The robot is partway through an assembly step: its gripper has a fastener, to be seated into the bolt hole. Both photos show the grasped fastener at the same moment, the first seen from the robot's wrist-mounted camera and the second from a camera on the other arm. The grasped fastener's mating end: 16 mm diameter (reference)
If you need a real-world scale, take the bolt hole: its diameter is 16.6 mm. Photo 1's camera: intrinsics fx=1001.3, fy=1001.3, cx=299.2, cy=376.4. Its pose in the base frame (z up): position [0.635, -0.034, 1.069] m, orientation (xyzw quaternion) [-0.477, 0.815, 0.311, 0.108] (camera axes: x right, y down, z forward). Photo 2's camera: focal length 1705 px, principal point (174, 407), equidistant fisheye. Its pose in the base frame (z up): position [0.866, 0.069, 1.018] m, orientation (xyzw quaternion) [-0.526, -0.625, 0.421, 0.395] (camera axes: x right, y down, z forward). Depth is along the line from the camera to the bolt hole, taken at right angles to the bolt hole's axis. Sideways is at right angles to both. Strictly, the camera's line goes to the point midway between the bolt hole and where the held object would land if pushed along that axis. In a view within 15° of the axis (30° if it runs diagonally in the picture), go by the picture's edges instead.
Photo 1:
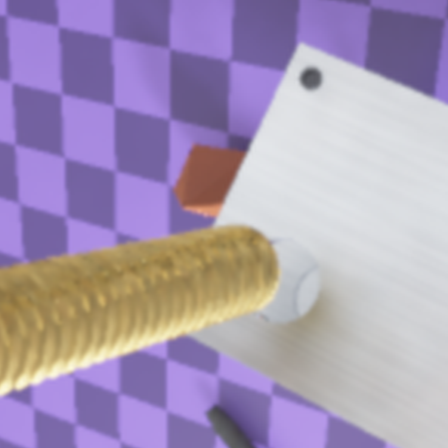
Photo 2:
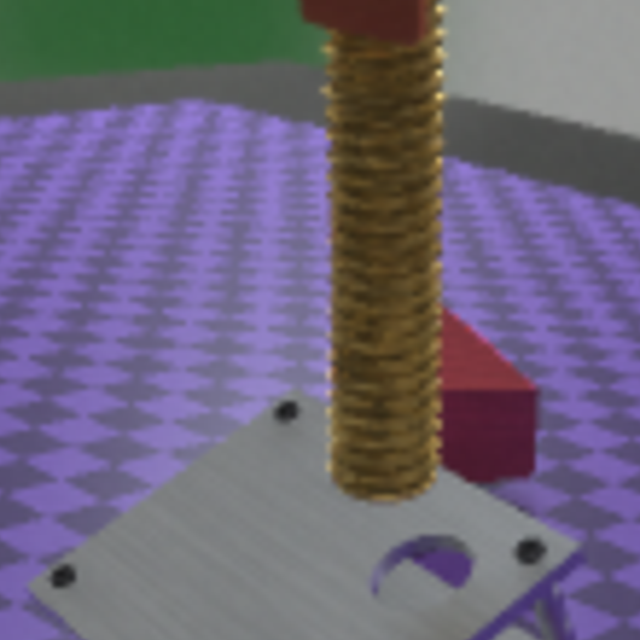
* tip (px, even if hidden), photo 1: (244, 267)
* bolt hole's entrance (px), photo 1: (279, 280)
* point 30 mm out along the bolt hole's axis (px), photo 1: (222, 258)
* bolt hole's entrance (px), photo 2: (421, 572)
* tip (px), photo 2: (383, 477)
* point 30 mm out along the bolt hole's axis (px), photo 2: (360, 421)
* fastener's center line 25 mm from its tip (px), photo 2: (384, 322)
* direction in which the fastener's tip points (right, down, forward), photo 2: [0.05, 0.88, 0.47]
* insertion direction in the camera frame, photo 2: [0.37, 0.76, 0.53]
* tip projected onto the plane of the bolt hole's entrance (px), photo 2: (421, 571)
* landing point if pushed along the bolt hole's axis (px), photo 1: (279, 280)
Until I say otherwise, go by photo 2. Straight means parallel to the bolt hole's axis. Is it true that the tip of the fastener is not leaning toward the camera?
No
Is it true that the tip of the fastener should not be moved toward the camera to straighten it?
Yes
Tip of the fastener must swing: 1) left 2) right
2
